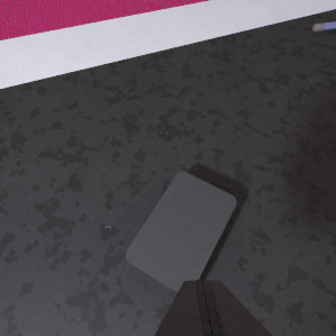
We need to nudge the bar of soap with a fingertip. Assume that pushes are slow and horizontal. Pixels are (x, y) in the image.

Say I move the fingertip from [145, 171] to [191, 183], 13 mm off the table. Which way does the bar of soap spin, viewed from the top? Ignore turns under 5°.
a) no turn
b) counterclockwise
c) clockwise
c
